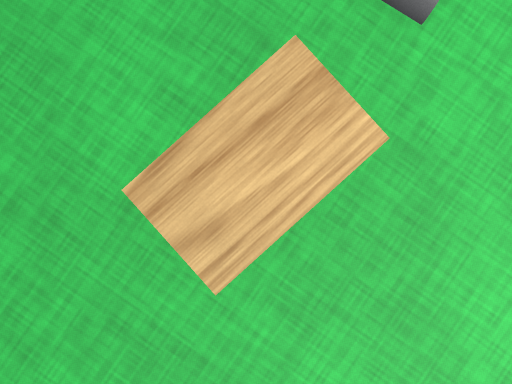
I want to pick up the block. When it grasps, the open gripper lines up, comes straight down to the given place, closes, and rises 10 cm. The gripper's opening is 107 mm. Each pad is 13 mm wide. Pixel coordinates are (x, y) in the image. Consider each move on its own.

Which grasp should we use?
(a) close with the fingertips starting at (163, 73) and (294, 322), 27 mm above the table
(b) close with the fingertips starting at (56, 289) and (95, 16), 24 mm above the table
(a)

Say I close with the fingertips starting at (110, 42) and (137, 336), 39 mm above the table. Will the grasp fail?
Yes.

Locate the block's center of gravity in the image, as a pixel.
(255, 170)

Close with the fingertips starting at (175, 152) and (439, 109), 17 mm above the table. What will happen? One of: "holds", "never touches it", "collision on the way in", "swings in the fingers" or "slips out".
collision on the way in

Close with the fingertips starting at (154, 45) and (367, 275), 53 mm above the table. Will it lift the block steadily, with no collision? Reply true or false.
true

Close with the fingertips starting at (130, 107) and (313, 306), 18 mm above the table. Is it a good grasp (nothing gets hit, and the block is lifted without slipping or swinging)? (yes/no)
yes

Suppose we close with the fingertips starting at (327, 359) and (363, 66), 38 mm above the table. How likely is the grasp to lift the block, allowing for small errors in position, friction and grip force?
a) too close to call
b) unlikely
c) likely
b

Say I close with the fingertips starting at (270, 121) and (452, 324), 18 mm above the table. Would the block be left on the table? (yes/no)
yes

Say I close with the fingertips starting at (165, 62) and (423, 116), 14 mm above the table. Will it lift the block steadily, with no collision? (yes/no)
no
